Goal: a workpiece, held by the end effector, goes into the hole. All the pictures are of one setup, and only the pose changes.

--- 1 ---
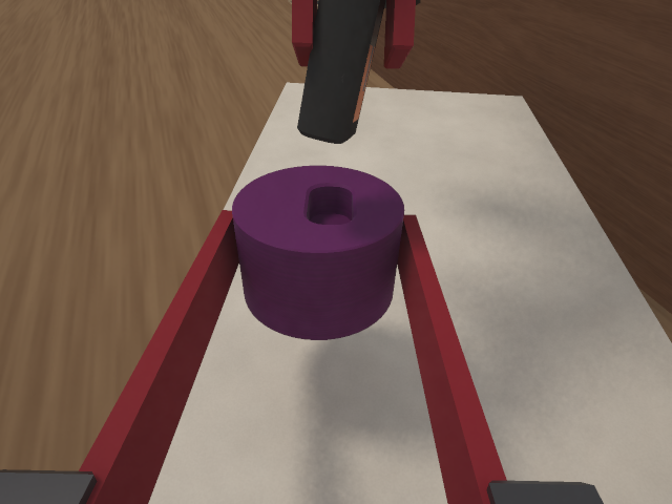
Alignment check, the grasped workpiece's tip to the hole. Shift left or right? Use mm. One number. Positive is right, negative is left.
1.1

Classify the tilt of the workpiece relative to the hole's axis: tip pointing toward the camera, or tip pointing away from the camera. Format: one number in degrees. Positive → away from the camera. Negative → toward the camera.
-11

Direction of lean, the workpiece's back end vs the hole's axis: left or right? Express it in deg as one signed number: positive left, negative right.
-11

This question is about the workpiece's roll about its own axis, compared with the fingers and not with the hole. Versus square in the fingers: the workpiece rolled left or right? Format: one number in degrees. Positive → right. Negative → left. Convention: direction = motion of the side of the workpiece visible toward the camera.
-11

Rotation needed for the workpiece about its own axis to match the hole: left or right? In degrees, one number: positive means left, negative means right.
-12

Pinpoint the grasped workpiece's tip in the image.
[327, 134]

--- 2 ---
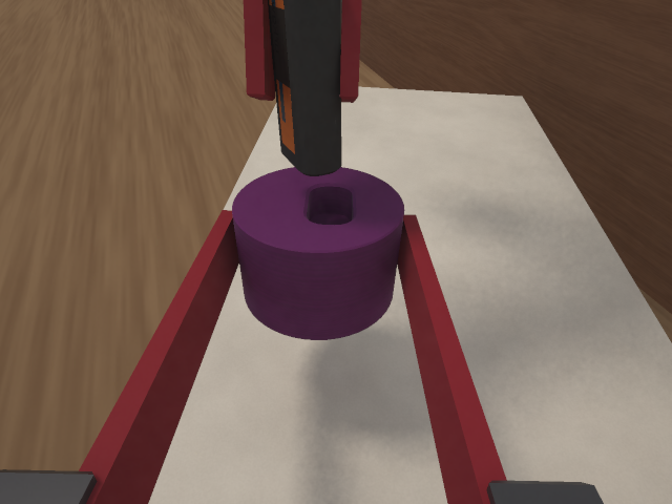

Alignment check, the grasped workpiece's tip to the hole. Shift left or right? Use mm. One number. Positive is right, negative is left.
5.8

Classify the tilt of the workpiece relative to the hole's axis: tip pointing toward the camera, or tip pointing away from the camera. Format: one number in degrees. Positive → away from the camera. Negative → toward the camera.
0

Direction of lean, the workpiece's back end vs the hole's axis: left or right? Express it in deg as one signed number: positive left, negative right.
2

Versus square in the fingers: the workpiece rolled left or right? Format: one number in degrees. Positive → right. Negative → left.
26

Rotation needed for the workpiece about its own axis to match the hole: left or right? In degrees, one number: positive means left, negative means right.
26

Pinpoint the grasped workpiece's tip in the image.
[310, 160]

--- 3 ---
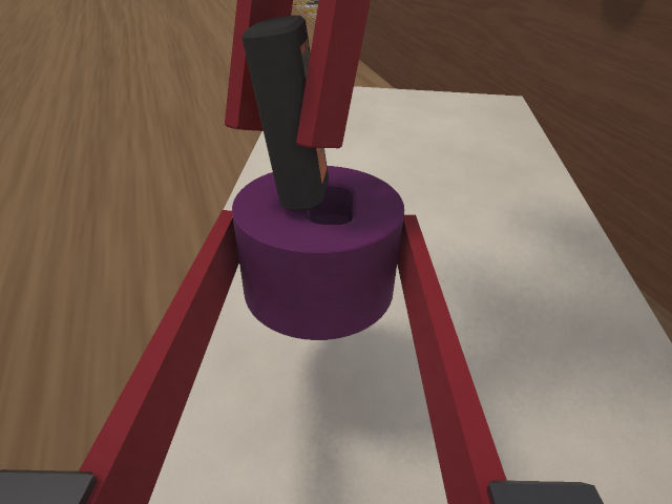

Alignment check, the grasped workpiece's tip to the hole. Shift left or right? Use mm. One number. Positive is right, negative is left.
7.3

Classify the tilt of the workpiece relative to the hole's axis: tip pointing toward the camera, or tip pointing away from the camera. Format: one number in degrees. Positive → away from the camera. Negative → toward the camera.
-1

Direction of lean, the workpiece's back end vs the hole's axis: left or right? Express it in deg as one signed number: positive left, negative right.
8

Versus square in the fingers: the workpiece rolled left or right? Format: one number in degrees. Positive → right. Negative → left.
23

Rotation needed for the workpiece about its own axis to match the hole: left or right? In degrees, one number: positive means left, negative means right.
-6

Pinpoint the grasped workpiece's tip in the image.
[305, 193]

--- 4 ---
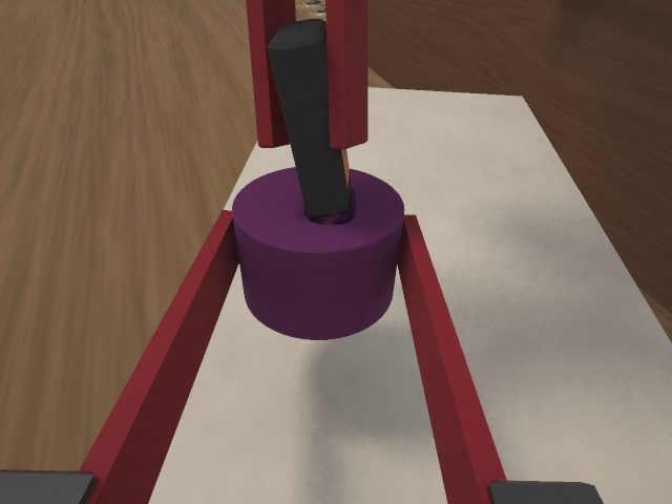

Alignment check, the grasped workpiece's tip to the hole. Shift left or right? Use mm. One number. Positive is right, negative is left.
0.3

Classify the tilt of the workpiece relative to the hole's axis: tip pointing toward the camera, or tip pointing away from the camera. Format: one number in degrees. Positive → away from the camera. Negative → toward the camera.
3

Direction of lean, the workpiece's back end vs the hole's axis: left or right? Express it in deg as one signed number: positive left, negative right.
10

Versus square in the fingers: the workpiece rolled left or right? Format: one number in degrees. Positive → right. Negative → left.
15

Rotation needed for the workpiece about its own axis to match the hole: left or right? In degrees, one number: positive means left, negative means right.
-4

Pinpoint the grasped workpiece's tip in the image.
[329, 196]
